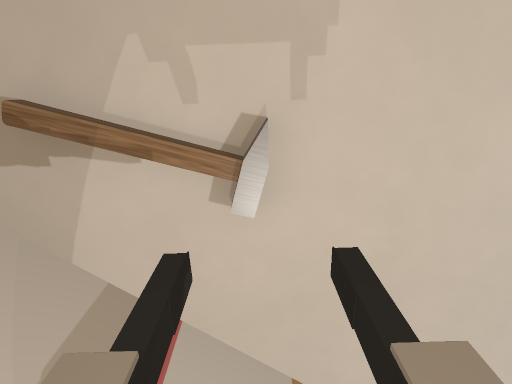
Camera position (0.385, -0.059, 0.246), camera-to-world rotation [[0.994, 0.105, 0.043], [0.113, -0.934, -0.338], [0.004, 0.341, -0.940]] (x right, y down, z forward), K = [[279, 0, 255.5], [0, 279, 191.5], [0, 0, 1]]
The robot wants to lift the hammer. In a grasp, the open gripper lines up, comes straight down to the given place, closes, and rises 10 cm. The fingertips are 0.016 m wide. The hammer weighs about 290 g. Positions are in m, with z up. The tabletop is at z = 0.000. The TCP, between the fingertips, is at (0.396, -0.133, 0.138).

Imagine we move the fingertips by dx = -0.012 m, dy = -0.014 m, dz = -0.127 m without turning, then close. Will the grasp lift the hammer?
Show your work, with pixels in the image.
Open fingertips: (207, 194) and (278, 192)
Their height above the table: 0.010 m
Way in: clear.
The fingers overlap it by 0.011 m from their tips.
Width at the pads: 0.027 m
Once gripped, the pads press on it head-on.
Weight: about 290 g
Center of mass: (236, 171), 0.023 m horizontally from the middle of where it's gripped
The pads can hold that.
Answer: Yes.

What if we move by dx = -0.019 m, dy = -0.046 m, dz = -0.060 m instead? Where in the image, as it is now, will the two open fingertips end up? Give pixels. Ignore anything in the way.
(180, 268) and (269, 265)

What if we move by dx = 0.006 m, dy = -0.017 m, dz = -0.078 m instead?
(221, 223) and (307, 220)
